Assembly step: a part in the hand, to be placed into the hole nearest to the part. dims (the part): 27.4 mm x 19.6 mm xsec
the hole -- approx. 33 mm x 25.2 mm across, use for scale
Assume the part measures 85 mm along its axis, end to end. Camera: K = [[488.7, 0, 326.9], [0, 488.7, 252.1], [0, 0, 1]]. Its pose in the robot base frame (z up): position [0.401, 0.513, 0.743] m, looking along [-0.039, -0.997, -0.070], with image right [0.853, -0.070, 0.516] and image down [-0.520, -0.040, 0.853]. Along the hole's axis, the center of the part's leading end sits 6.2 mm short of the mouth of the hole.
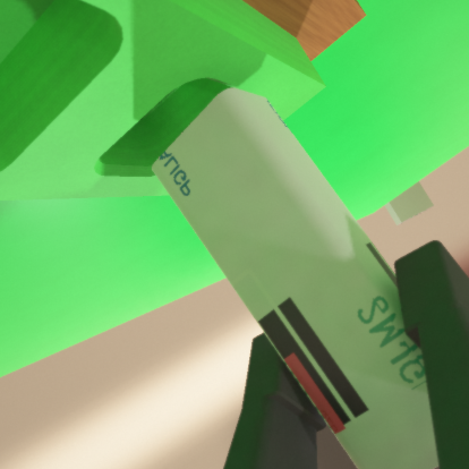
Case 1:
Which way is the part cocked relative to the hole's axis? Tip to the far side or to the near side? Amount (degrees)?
Far side, 2°
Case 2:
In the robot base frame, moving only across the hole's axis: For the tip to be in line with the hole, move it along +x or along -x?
-x
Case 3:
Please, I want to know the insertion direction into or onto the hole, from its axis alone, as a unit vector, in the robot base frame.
[0.00, 0.00, -1.00]
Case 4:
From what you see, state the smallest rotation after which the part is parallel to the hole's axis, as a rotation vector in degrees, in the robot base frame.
[2, -5, 0]
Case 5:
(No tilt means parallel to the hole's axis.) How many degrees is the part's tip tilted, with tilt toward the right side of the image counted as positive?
-4°
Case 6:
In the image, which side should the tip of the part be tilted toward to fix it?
Right
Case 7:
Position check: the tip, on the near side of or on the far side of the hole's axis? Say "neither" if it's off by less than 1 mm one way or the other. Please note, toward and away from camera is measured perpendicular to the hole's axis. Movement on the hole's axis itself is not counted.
Near side
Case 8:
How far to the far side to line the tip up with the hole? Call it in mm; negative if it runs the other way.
5
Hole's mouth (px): [176, 133]
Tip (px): [210, 133]
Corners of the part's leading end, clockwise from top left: [226, 84], [271, 99], [199, 172], [145, 171]
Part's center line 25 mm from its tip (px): [272, 220]
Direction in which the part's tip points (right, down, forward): [-0.58, -0.81, 0.10]
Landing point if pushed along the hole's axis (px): [197, 111]
